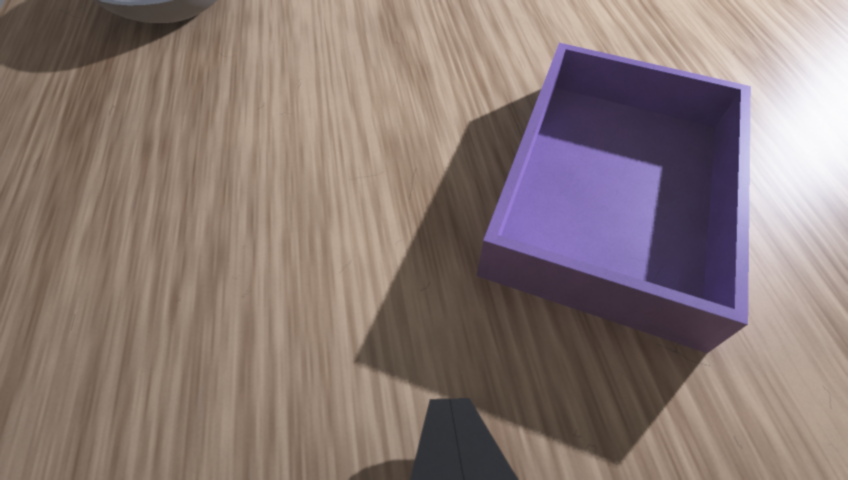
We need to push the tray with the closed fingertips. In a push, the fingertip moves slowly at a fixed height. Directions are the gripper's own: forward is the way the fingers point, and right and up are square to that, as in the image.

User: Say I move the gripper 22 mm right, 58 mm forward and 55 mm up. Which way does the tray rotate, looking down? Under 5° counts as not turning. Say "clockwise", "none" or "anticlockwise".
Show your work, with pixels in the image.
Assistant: The push goes from (449, 407) to (492, 203).
In the image, it goes mostly up.
The center of mass is at (618, 181).
The push's line passes left of the center of mass.
Pushing up, left of the center of mass, turns it clockwise.
Answer: clockwise
